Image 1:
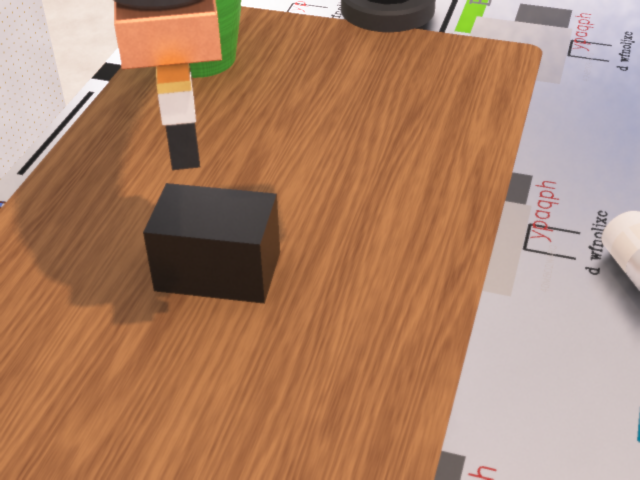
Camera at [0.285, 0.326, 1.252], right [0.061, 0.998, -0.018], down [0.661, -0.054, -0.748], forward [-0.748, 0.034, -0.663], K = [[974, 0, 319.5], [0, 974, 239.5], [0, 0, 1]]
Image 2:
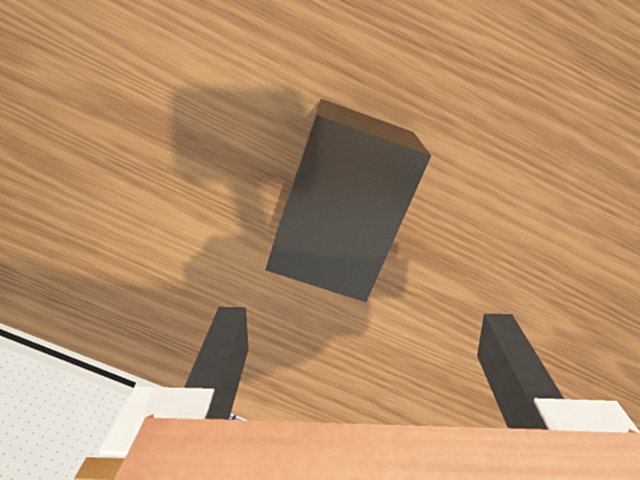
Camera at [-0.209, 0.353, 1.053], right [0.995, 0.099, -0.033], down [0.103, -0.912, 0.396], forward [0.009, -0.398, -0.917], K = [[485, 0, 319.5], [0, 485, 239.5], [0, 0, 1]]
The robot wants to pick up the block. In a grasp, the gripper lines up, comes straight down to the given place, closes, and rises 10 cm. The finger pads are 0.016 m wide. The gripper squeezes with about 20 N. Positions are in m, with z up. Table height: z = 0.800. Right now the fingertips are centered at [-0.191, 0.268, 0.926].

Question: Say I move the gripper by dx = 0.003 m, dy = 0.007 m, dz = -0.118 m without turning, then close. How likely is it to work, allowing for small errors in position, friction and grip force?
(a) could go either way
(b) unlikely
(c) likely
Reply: b

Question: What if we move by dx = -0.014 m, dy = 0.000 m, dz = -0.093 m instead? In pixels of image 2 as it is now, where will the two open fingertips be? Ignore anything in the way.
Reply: [252, 217] and [400, 220]

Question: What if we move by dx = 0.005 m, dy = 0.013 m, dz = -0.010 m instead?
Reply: [270, 278] and [495, 283]

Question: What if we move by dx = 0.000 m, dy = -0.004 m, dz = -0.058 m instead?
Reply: [270, 259] and [440, 263]
